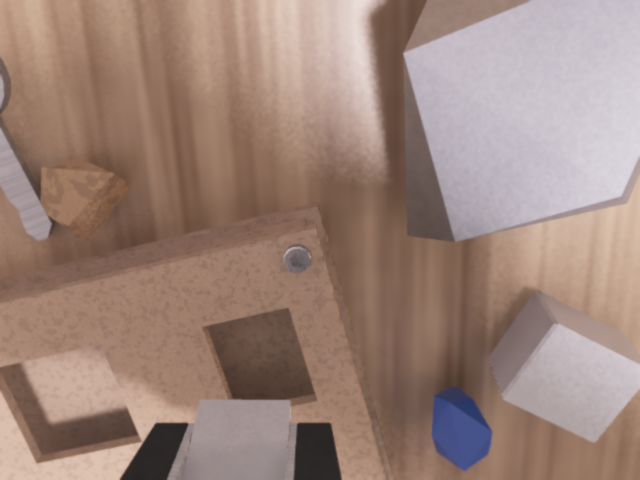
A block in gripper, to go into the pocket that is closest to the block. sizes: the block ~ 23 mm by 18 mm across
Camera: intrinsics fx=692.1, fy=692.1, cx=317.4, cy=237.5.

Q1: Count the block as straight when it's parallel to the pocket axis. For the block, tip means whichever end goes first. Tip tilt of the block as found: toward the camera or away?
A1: As found, the tip is tilted 12° toward the camera.
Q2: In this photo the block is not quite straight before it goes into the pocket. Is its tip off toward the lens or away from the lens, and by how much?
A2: Toward the lens, 12°
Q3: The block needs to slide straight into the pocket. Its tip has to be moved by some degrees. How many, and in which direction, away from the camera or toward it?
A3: 12 degrees, away from the camera.
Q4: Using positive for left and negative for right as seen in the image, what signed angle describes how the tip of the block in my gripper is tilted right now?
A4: 3°
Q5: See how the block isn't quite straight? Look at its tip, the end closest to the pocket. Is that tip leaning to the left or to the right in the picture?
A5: Left
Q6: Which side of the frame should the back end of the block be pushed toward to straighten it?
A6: Left
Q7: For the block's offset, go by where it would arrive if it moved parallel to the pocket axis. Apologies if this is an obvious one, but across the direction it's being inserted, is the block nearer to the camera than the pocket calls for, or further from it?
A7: further
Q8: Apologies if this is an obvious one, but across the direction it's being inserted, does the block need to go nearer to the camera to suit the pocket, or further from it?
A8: nearer
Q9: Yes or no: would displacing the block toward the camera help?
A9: Yes
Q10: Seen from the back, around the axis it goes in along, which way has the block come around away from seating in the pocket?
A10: Clockwise
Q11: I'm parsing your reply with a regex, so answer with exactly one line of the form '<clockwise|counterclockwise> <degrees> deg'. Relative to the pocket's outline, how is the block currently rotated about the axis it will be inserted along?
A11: clockwise 15 deg
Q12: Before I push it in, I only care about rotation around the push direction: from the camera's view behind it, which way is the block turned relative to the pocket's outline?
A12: Clockwise
